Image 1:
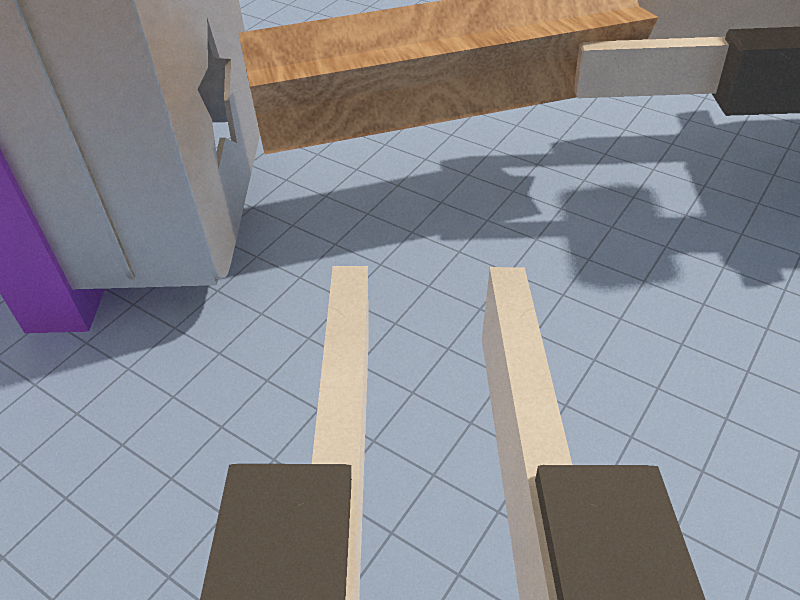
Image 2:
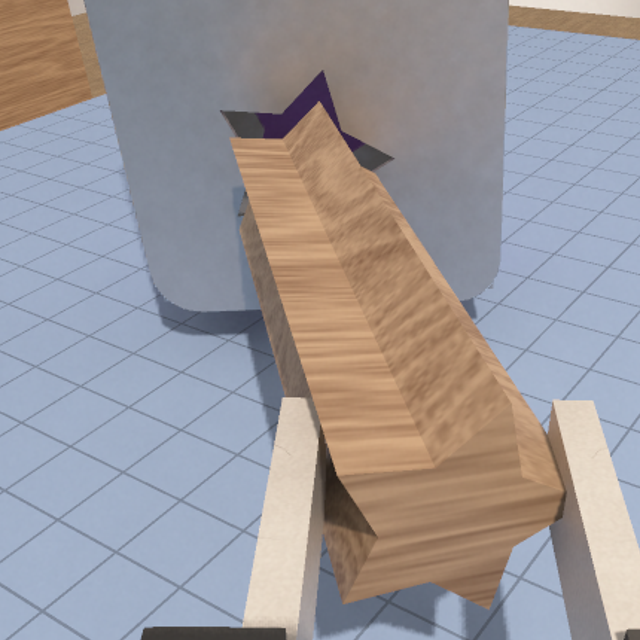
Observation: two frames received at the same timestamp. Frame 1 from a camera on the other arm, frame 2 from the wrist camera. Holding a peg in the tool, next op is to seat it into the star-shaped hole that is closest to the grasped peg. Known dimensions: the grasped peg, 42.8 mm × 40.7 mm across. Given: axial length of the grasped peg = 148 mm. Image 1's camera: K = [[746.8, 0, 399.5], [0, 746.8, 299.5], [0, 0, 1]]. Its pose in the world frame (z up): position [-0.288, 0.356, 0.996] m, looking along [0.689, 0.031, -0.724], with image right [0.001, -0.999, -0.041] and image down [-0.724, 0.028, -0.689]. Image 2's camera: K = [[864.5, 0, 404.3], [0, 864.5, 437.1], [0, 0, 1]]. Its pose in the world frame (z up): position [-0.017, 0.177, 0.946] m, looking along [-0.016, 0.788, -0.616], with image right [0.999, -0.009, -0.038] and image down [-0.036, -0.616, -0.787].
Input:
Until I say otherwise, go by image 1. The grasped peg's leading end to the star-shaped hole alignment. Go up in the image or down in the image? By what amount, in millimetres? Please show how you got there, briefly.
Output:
Tip at (252, 97), star-shaped hole at (219, 96)
Gap along the axis ≈ 11.9 mm
Pushed straight in, it lands at (219, 98)
Its miss has a component of 2.0 px down in the image
Scale that way ≈ 2.86 px/mm
Offset = 2.0 / 2.86 = 0.7 mm
Answer: up, 0.7 mm
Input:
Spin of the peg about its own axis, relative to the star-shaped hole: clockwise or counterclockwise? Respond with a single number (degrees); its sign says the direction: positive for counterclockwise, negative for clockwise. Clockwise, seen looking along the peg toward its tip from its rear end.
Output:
-3
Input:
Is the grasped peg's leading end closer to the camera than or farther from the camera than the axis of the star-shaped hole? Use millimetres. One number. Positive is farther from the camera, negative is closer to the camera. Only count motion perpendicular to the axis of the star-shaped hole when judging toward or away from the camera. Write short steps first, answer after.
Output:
Image 1: tip at (252, 97), star-shaped hole at (219, 96)
Image 2: tip at (298, 179), star-shaped hole at (303, 162)
Let g be the gap along the axis, d the offset away from image 1's camera, and s the offset downward in image 1
s ≈ 0.7 mm
In image 1 it looks 11.6 mm out along the axis: 0.97 g + 0.25 d = 11.6
In image 2 it looks -0.1 mm across the axis (right is positive): 0.98 d - 0.21 s = -0.1
Solving: g = 11.9 mm, d = 0.0 mm
Answer: 0.0
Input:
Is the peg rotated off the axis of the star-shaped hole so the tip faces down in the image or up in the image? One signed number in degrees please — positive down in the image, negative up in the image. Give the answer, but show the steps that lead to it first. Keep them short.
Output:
Tip at (252, 97)
50 mm back along its center line: (385, 74)
If it were straight, that would be at (389, 92)
The difference has a component of 18.4 px up in the image
At about 2.84 px/mm, that's 18.4 / 2.84 = 6.5 mm
Its rear end leans asin(6.5 / 50) = 7° that way, so its tip points down in the image
Answer: 7
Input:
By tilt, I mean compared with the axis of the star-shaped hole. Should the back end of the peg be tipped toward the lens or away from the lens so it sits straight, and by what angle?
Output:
Toward the lens, 12°
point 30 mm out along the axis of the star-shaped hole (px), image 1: (301, 93)
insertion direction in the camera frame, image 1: [-1.00, 0.03, 0.03]
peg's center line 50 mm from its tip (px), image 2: (332, 253)
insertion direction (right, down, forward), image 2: [-0.01, -0.62, 0.79]
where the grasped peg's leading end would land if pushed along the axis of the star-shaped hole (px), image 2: (302, 164)
